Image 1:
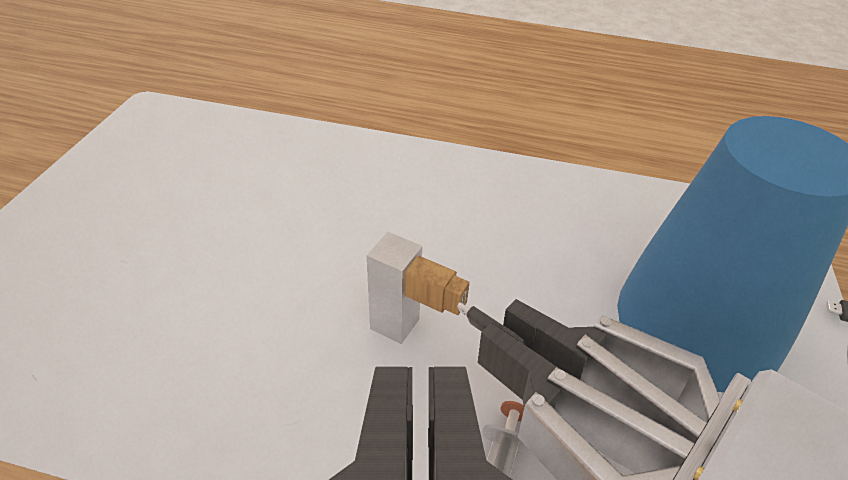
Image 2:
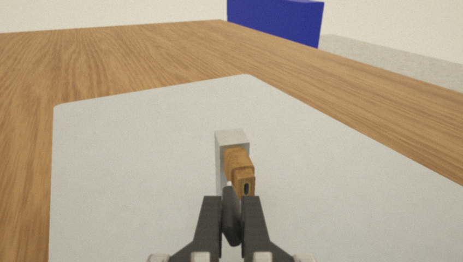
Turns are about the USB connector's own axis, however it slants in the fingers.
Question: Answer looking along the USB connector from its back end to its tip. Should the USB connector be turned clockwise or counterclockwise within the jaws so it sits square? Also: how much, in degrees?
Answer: clockwise, 22°
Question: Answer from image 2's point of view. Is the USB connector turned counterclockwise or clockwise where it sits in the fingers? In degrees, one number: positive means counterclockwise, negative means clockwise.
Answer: +22
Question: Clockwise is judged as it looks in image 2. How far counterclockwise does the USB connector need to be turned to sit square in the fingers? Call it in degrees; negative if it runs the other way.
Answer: -22
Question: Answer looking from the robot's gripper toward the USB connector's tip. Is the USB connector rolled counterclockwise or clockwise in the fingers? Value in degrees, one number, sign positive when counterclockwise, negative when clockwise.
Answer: +22
